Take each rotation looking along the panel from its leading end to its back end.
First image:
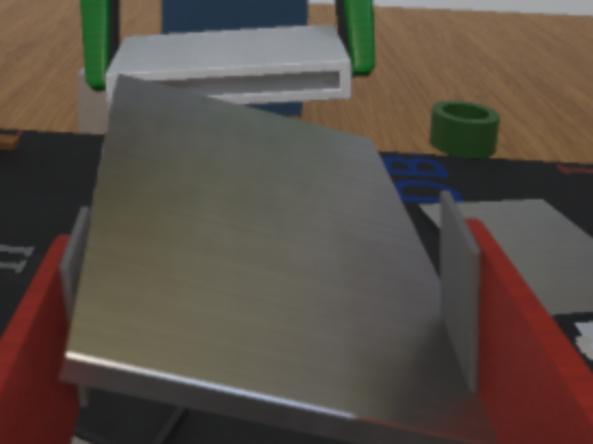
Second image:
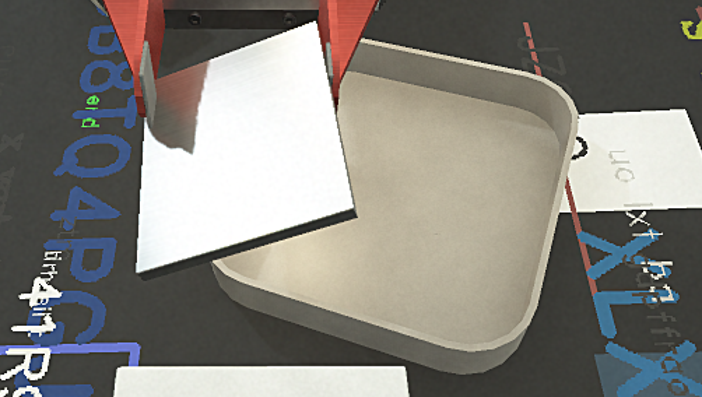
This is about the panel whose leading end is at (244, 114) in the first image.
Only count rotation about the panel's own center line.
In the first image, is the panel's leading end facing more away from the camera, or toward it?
Away
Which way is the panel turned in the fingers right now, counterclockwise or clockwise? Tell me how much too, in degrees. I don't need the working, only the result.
Counterclockwise, 21 deg
